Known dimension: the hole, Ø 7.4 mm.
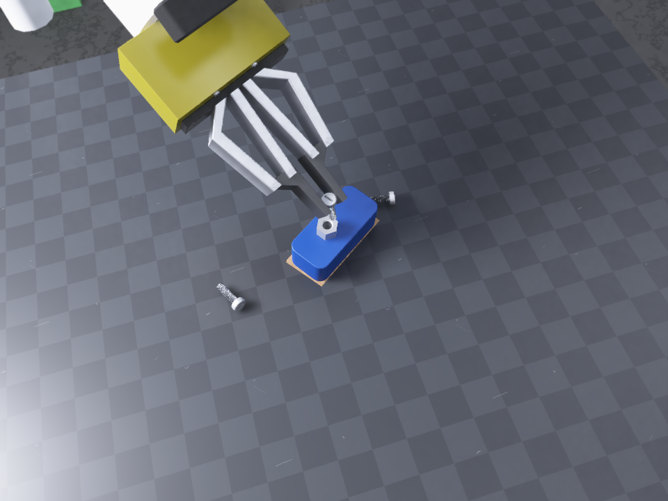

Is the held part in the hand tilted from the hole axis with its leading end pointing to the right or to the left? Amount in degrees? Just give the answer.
10 degrees right
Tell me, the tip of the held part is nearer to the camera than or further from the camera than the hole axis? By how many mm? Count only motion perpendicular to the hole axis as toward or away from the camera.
3.2 mm nearer
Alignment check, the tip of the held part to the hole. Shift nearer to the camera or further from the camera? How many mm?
3.2 mm further
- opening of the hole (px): x=327, y=224
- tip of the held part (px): x=333, y=217
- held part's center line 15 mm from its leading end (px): x=330, y=207
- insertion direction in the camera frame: [-0.05, 0.44, 0.89]
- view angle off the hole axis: 29 degrees
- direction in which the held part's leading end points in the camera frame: [0.12, 0.47, 0.88]
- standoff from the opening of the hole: 17.8 mm
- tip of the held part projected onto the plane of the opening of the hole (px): x=331, y=228
